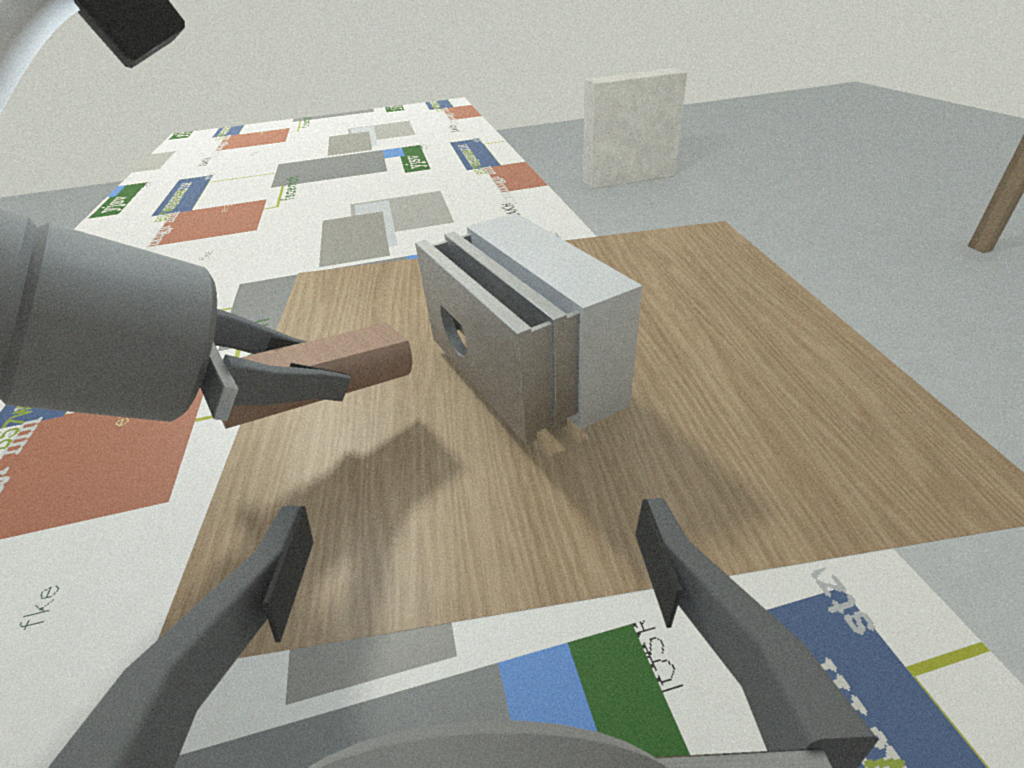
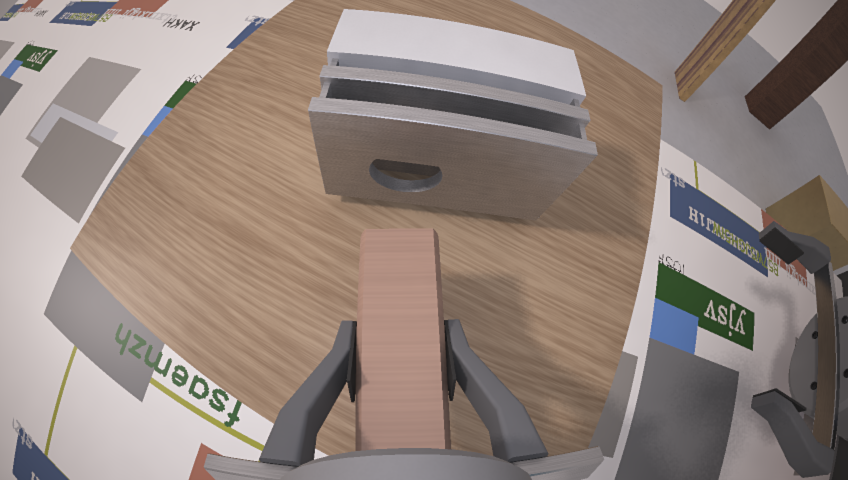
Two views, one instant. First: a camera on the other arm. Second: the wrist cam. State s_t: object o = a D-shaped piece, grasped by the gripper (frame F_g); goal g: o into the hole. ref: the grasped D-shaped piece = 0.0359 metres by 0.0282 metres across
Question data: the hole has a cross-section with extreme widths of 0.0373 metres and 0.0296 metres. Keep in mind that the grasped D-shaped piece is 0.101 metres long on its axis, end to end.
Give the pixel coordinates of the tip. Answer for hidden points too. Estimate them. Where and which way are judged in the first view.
(398,346)
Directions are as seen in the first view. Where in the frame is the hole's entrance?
(453,329)
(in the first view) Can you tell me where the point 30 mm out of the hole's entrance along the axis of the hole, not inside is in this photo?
(409,345)
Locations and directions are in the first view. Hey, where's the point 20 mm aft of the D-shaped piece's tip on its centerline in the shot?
(367,355)
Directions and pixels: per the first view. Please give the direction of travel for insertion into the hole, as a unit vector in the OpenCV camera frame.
[0.86, -0.36, 0.36]
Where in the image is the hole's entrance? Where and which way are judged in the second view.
(405,174)
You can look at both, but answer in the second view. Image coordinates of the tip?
(399,240)
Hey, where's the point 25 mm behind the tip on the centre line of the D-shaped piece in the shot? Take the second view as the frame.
(400,291)
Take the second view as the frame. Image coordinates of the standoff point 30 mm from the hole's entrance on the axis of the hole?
(399,228)
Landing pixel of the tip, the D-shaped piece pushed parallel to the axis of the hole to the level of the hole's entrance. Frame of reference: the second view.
(407,172)
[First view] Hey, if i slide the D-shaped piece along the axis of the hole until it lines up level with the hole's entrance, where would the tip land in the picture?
(453,327)
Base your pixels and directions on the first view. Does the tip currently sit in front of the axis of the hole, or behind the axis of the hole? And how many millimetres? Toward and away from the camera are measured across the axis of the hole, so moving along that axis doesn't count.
2 mm in front
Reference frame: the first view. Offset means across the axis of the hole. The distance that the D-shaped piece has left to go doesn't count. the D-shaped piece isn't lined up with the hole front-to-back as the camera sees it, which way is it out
forward, toward the camera
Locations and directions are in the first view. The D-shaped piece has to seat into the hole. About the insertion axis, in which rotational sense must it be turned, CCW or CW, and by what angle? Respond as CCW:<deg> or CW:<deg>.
CW:5
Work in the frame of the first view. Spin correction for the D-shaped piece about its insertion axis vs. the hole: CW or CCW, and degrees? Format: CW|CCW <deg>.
CW 5
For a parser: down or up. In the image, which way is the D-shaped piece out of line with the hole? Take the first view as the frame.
up
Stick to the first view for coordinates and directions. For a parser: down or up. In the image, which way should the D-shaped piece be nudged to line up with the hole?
down
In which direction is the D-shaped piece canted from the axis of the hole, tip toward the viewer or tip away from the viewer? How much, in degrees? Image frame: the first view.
10° away
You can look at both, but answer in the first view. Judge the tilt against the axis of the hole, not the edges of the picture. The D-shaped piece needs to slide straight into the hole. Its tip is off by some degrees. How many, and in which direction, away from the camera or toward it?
10 degrees, away from the camera.
